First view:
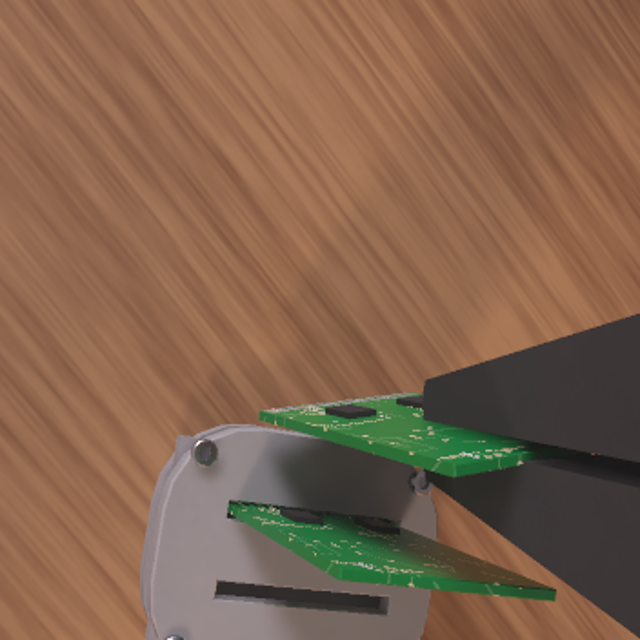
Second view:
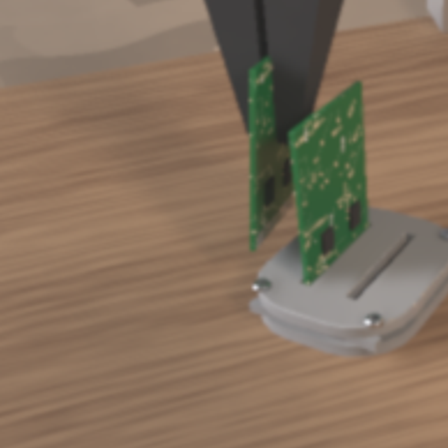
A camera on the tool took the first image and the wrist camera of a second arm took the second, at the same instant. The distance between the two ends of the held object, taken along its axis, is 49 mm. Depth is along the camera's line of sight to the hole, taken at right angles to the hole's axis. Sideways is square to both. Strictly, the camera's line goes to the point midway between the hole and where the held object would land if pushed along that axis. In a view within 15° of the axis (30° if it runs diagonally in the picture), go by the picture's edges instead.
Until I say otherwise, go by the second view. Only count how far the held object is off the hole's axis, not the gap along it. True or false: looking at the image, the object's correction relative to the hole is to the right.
True
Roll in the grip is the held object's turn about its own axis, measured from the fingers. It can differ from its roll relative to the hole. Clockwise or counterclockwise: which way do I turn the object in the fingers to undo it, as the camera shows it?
clockwise
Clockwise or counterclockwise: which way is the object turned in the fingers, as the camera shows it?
counterclockwise
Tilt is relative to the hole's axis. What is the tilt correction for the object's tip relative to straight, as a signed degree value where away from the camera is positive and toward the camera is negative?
+5.6°
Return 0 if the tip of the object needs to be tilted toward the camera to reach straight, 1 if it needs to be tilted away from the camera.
1
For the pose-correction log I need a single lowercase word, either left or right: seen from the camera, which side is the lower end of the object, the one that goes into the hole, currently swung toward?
left
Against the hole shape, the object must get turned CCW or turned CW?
CW
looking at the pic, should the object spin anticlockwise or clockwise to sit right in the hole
clockwise
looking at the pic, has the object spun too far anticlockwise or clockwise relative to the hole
anticlockwise
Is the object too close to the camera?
No.
